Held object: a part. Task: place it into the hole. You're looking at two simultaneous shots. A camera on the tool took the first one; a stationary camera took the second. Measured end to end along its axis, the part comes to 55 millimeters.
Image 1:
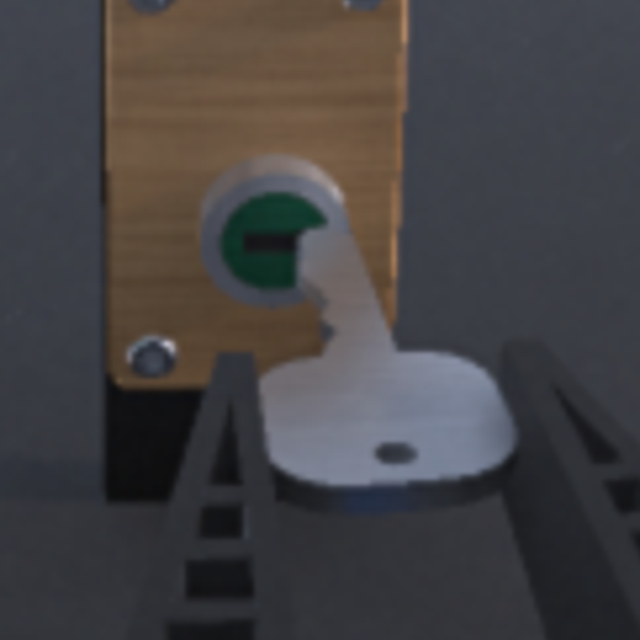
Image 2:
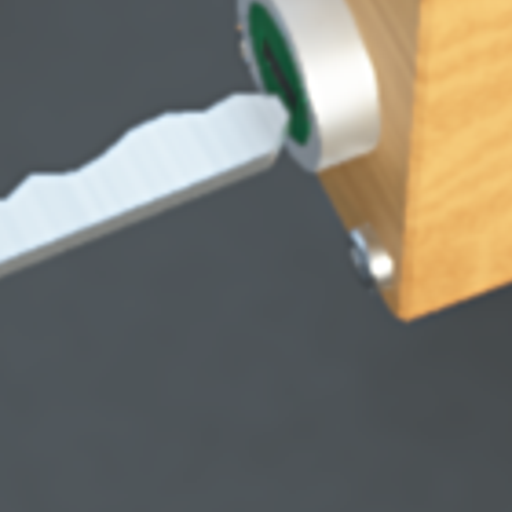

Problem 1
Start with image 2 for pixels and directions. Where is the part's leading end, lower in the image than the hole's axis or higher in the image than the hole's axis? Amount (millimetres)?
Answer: 3.4 mm lower

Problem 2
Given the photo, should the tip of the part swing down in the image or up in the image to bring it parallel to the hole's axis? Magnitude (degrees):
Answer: 2° down

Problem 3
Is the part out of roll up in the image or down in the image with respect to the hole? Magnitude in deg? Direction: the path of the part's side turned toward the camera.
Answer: 0°

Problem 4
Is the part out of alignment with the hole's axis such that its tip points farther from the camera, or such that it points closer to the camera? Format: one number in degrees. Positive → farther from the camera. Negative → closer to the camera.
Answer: 1

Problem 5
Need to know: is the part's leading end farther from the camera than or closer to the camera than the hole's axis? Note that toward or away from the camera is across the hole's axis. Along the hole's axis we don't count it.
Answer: Closer

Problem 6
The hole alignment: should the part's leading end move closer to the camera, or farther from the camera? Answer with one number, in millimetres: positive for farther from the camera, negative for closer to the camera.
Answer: 3.8
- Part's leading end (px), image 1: (318, 236)
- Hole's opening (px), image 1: (275, 241)
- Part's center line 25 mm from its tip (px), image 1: (351, 336)
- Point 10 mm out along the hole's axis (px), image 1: (282, 279)
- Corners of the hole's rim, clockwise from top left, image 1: (242, 231), (308, 230), (308, 251), (242, 253)
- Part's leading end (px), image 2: (282, 114)
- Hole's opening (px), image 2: (279, 73)
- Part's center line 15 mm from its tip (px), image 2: (126, 177)
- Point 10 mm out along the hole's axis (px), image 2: (174, 111)
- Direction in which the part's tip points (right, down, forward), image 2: [0.90, -0.39, 0.20]
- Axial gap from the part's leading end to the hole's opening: 1.9 mm
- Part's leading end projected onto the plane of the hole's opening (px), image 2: (302, 107)
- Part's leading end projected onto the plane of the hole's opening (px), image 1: (317, 230)
